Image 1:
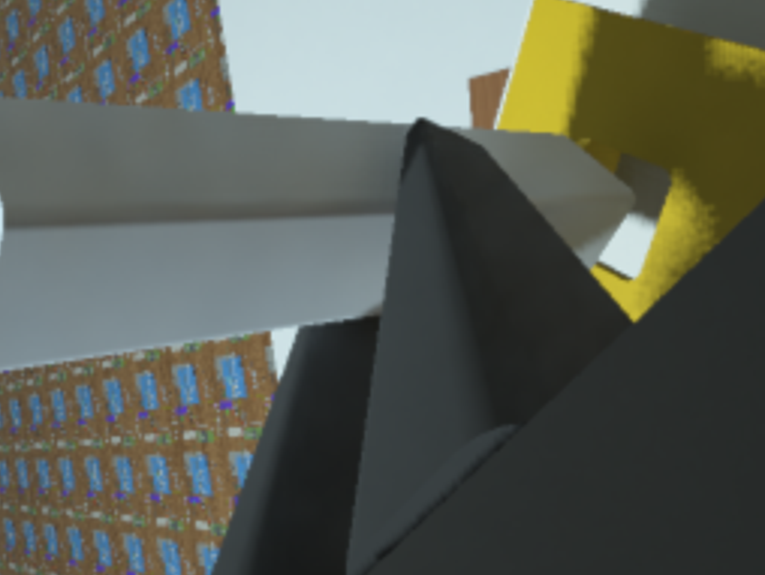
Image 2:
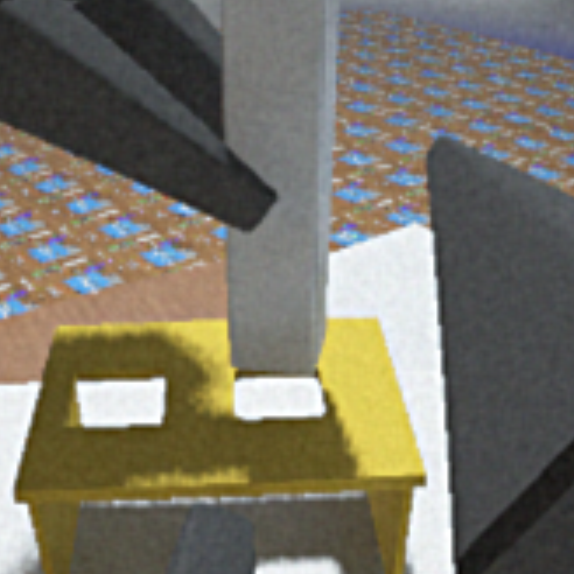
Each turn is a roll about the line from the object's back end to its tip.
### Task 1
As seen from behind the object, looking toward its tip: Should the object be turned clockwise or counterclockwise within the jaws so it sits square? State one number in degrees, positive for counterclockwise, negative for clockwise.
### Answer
-9.4

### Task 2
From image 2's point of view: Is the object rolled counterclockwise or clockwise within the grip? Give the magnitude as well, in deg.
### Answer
Counterclockwise, 9.4°

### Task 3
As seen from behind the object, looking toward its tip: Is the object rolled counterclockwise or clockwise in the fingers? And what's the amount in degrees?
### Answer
Counterclockwise, 9.4°

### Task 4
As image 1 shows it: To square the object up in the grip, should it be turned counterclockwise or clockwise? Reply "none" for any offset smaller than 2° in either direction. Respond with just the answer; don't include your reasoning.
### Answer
Clockwise
